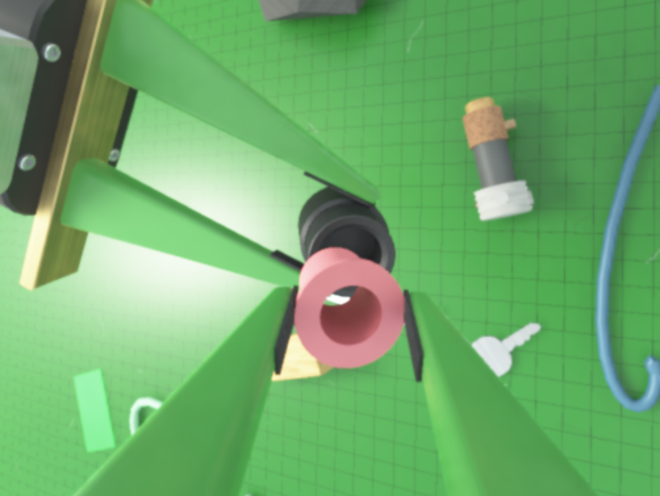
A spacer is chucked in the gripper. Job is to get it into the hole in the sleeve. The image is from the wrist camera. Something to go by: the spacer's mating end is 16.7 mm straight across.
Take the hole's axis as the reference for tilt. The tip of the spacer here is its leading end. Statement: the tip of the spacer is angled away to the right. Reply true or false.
false

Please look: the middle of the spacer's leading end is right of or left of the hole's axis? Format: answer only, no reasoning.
left

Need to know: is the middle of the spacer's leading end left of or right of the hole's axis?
left

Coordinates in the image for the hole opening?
(352, 258)

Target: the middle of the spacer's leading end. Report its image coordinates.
(333, 280)

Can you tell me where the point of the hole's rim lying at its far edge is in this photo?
(361, 284)

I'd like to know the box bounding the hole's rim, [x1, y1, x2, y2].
[321, 228, 382, 286]

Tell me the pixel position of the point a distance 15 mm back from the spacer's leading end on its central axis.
(345, 303)

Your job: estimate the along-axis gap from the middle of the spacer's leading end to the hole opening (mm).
12.8

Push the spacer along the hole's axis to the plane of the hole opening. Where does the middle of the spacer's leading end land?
(328, 260)

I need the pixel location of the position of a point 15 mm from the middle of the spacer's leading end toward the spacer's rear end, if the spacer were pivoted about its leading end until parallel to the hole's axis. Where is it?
(342, 310)
